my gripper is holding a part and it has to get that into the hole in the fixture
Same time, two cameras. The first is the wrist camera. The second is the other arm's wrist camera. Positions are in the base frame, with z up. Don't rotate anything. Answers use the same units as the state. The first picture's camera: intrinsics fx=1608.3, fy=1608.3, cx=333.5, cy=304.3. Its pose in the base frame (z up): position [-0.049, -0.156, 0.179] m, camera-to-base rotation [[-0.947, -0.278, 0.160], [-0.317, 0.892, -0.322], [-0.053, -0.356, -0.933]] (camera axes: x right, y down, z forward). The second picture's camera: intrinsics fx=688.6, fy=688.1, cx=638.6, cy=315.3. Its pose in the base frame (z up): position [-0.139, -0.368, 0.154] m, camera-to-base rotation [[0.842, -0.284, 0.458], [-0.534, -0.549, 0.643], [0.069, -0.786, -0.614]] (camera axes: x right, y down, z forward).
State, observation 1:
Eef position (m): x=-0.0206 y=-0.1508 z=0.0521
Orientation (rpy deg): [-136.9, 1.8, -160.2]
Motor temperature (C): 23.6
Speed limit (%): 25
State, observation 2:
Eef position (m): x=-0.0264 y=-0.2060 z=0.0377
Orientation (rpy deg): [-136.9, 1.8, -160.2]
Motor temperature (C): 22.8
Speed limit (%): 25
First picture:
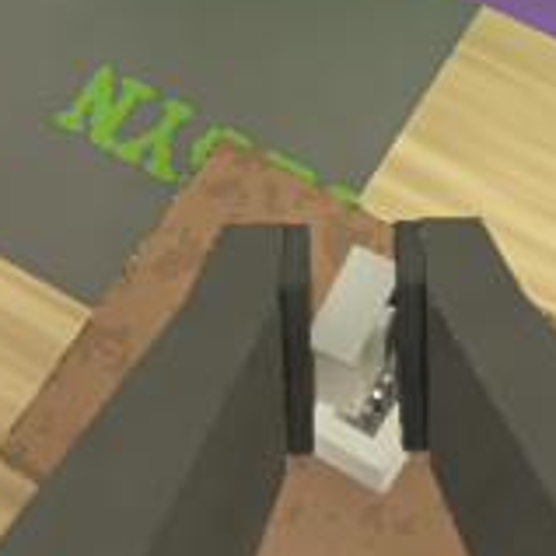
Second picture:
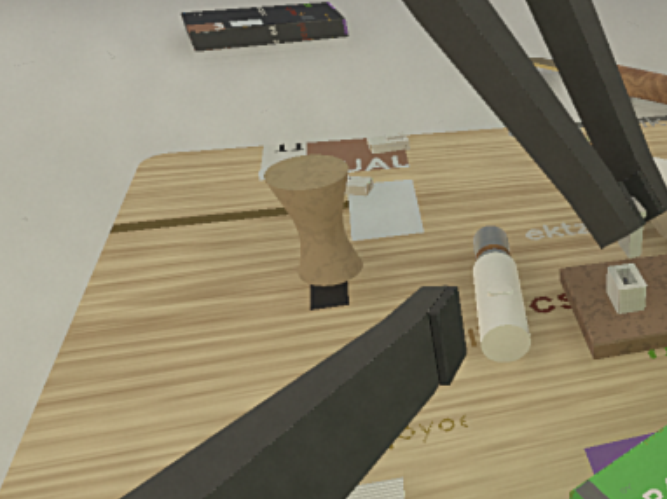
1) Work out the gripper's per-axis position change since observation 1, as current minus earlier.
x=-0.0058 y=-0.0552 z=-0.0144

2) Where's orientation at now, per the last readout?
[-136.9, 1.8, -160.2]

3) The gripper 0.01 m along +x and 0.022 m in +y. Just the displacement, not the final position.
x=0.0100 y=0.0220 z=0.0000
